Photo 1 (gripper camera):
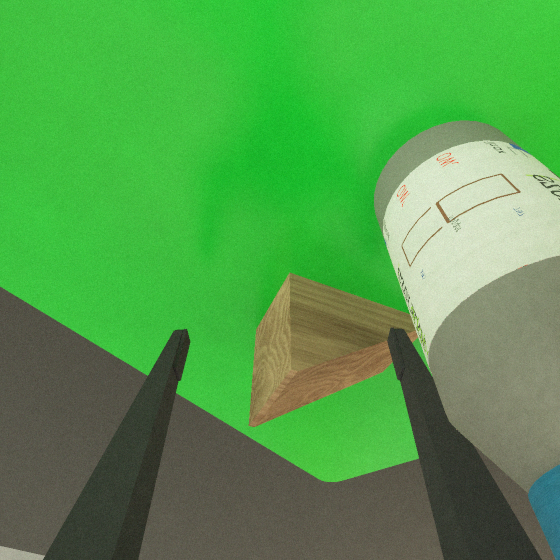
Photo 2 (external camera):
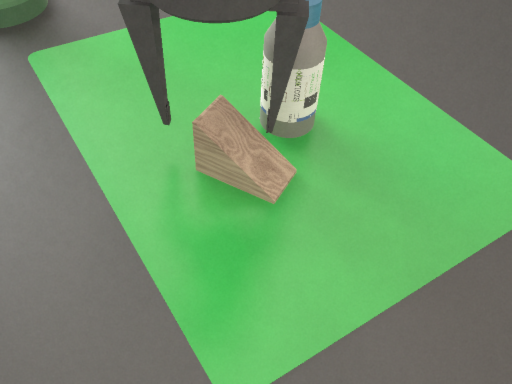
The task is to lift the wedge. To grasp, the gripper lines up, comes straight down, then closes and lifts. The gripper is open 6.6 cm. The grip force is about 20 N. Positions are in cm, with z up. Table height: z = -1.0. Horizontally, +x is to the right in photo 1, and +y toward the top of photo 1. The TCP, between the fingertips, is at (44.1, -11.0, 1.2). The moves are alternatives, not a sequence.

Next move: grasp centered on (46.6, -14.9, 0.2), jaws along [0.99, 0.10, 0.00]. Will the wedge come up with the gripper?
No

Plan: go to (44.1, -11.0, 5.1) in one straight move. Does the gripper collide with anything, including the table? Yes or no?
No

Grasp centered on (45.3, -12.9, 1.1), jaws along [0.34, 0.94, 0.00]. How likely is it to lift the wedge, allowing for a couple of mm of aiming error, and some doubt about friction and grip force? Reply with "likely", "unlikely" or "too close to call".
likely
